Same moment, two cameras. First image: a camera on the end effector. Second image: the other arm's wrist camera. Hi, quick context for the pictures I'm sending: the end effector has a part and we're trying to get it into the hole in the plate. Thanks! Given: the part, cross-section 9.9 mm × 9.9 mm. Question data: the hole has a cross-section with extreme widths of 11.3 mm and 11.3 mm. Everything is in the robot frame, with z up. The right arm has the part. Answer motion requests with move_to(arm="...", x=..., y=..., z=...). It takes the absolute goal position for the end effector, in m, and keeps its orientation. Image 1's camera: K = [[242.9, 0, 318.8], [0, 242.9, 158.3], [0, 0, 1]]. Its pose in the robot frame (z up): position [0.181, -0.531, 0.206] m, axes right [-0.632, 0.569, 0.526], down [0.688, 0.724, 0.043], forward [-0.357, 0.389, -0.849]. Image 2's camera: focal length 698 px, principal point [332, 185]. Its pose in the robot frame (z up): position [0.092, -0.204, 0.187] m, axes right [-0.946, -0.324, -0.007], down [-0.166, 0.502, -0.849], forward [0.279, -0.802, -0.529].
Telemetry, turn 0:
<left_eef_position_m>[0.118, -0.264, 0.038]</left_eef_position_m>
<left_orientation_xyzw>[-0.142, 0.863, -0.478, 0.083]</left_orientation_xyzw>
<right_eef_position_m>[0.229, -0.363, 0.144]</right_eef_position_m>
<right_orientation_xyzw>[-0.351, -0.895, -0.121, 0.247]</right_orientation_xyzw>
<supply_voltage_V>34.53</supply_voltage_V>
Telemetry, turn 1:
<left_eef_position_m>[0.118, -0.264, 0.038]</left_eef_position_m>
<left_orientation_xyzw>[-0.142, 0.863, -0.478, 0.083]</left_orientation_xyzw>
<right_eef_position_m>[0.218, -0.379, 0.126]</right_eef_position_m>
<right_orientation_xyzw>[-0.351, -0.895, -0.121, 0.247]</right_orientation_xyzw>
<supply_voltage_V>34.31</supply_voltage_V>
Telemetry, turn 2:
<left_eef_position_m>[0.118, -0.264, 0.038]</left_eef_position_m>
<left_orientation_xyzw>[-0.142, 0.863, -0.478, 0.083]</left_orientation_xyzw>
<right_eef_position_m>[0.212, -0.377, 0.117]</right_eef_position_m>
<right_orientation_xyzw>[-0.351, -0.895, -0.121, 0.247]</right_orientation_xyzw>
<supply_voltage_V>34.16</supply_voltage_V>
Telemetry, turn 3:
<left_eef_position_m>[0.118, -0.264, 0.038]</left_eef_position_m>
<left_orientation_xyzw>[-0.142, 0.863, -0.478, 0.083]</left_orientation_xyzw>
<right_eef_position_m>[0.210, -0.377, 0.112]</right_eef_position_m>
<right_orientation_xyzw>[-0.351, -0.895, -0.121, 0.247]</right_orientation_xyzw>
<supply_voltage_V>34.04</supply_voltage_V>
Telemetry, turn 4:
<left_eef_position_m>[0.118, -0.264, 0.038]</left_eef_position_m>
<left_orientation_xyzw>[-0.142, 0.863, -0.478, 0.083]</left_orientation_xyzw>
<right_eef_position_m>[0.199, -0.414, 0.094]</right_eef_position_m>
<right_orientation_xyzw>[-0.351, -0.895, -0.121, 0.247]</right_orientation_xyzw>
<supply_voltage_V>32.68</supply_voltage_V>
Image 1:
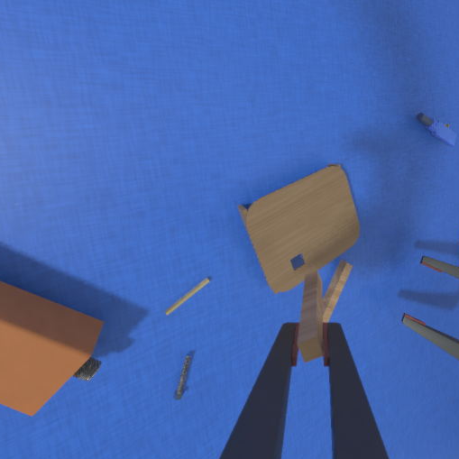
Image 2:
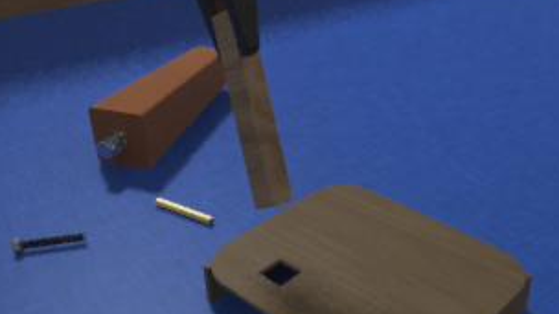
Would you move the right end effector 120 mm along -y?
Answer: move_to(arm="right", x=0.199, y=-0.534, z=0.094)
